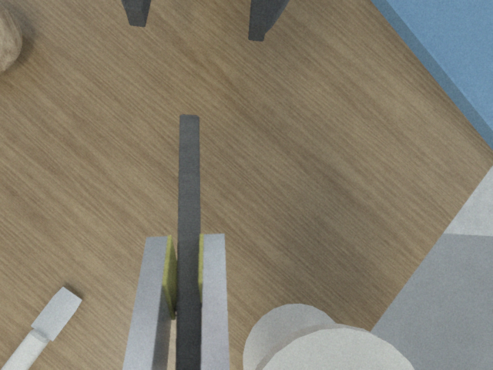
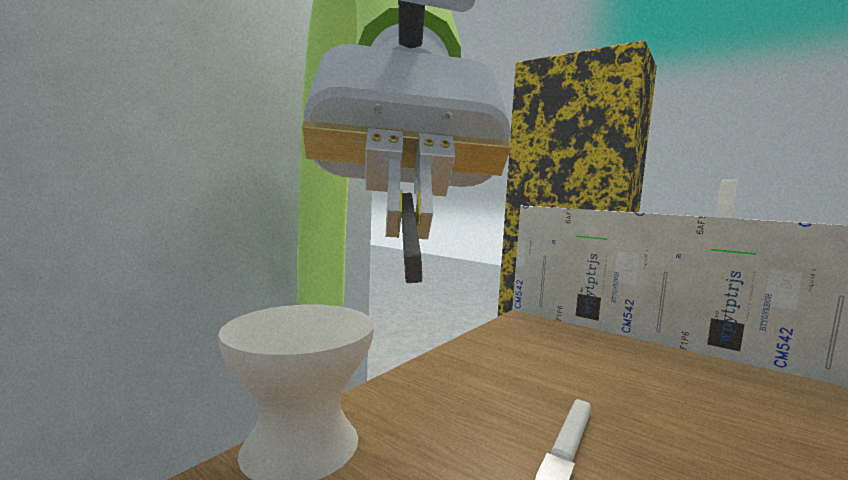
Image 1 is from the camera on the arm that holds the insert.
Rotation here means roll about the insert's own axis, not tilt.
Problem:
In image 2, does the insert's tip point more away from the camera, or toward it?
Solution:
toward
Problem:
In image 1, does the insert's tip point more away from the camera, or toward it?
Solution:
away
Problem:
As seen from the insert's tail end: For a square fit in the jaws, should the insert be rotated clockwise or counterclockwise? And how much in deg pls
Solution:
counterclockwise, 8 degrees
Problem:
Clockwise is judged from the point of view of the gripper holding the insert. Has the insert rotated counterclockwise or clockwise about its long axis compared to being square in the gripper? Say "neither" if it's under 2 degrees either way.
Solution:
clockwise
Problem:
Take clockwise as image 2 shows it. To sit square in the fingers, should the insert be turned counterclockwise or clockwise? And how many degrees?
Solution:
clockwise, 8 degrees
